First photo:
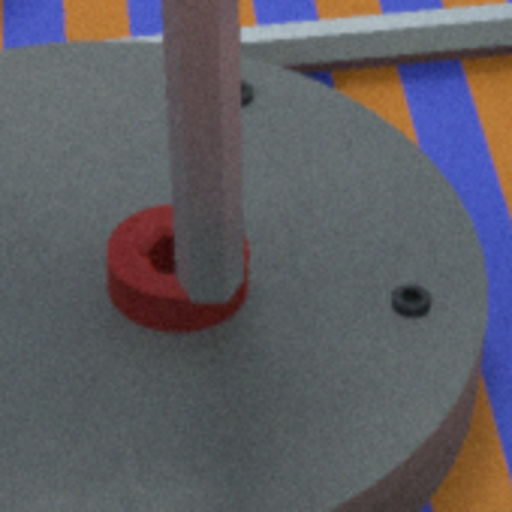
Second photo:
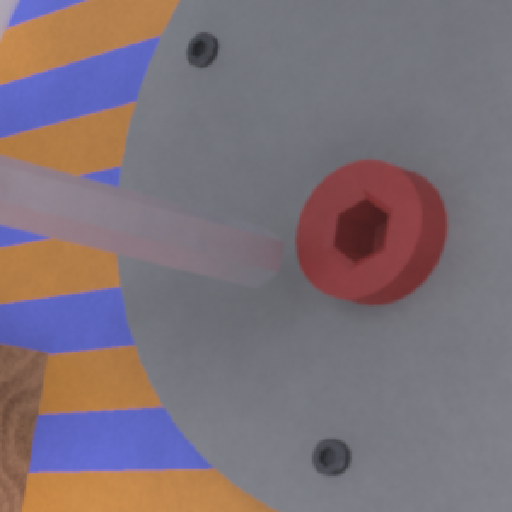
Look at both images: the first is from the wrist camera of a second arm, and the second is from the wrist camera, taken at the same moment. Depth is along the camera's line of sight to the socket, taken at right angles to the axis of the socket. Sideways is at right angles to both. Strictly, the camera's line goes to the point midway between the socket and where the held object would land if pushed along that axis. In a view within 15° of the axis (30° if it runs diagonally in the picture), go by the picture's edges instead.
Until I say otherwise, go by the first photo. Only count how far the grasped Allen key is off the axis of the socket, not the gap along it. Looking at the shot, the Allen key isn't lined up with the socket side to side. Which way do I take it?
Left
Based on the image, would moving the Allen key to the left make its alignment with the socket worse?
No
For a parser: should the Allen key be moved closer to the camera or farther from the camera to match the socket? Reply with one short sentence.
It should be moved farther from the camera.
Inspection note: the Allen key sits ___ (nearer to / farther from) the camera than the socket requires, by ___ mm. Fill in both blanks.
Nearer to, 8.5 mm
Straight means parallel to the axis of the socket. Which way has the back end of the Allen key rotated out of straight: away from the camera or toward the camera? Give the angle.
Toward the camera, 8.9°
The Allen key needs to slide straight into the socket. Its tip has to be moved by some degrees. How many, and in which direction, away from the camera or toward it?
8.9 degrees, toward the camera.
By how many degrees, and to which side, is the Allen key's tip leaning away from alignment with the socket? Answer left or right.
1.9 degrees, right
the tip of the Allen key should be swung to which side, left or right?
left
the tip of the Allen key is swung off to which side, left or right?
right
